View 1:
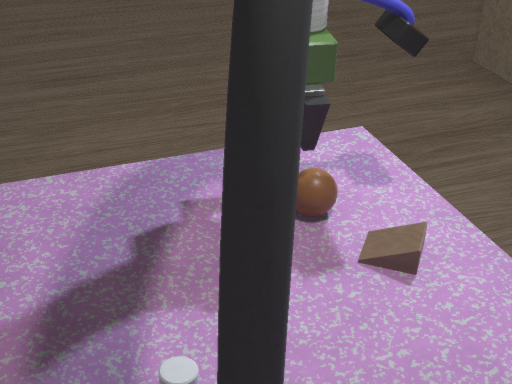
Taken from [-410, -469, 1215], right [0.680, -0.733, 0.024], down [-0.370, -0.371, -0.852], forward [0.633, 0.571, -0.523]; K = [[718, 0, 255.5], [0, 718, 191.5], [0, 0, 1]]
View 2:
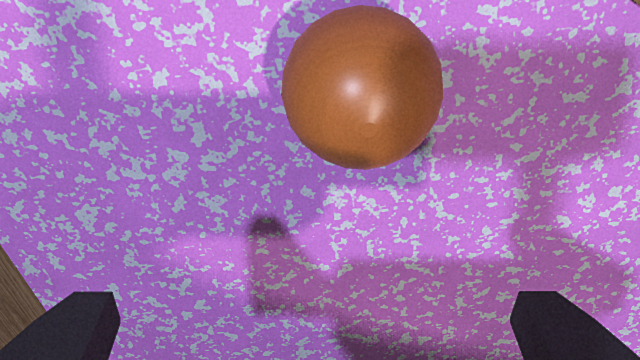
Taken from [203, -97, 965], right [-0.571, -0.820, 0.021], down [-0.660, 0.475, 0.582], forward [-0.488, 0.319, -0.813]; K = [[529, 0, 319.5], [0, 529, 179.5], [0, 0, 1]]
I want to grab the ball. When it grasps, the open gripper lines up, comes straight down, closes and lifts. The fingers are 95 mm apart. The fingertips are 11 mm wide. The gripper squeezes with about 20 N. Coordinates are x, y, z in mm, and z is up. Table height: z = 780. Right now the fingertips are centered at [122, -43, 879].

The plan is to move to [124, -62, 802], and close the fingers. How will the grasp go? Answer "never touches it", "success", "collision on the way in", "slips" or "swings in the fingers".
success

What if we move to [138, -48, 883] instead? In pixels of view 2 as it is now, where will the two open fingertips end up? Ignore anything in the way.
[72, 270] and [515, 270]

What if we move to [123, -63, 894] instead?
[161, 320] and [629, 319]

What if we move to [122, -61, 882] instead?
[173, 282] and [597, 281]
